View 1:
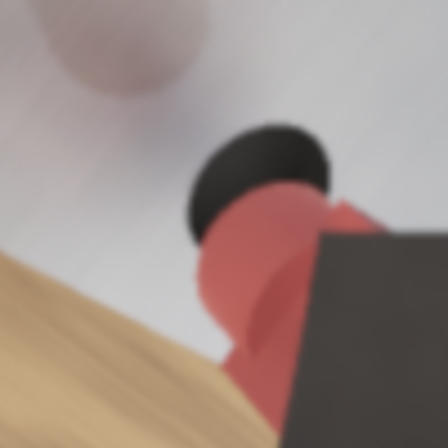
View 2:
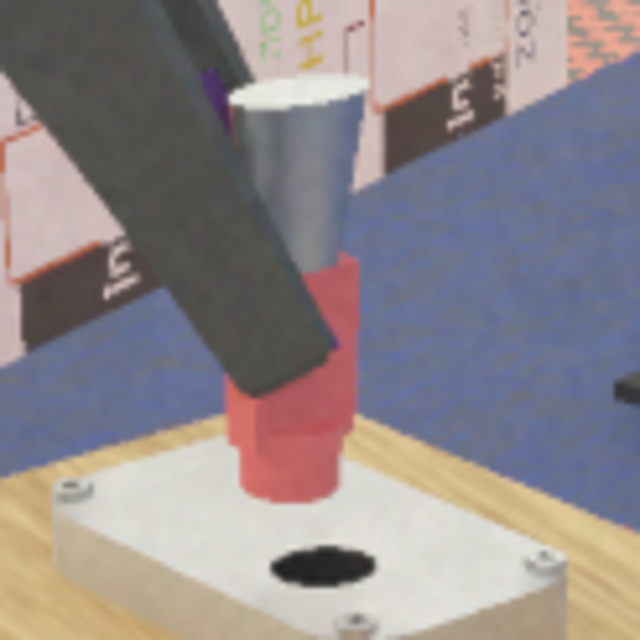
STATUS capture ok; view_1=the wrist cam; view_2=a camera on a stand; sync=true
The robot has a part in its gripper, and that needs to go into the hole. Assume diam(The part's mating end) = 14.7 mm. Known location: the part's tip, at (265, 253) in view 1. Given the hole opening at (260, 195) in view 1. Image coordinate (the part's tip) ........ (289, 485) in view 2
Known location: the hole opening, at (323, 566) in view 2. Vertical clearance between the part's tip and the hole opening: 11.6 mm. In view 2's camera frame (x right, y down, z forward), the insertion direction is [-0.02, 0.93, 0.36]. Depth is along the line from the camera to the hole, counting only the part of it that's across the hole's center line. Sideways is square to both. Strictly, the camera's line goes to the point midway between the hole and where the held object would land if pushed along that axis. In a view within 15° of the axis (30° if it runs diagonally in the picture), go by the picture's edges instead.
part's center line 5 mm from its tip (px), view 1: (291, 281)
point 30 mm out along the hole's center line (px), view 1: (410, 367)
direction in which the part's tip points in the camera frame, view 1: [-0.53, -0.32, 0.78]
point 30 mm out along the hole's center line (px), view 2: (317, 370)
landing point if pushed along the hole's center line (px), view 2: (292, 560)
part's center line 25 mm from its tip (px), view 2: (293, 321)
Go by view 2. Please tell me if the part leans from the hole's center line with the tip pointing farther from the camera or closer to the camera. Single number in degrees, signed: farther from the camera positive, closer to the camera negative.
+1
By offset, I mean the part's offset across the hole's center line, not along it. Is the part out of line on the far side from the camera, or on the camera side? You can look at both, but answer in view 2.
On the far side from the camera, 2.7 mm.
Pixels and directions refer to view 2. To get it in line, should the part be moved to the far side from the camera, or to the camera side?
To the camera side, 2.7 mm.
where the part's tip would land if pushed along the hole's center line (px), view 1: (213, 192)
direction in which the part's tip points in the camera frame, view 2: [-0.07, 0.93, 0.36]
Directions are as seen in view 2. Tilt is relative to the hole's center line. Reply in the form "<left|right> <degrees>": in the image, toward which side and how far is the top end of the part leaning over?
right 3
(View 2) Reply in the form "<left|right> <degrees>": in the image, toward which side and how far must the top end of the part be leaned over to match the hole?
left 3
